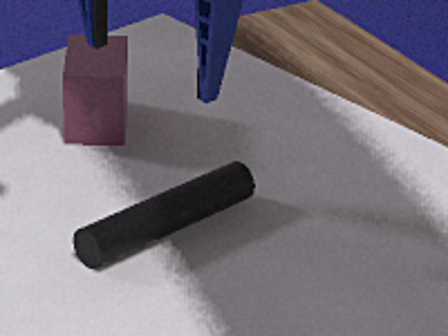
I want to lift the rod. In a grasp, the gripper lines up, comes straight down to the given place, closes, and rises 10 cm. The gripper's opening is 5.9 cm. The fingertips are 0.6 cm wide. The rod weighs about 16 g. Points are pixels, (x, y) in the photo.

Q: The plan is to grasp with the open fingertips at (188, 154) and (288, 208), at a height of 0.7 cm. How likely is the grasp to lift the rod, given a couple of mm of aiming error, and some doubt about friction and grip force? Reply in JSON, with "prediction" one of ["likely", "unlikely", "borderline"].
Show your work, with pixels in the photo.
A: Way in: clear.
The fingers overlap it by 0.9 cm from their tips.
Width at the pads: 1.5 cm
Once gripped, the pads press on it head-on.
Weight: about 16 g
Center of mass: (166, 213), 4.0 cm horizontally from the middle of where it's gripped
The pads can hold that.
Answer: {"prediction": "likely"}
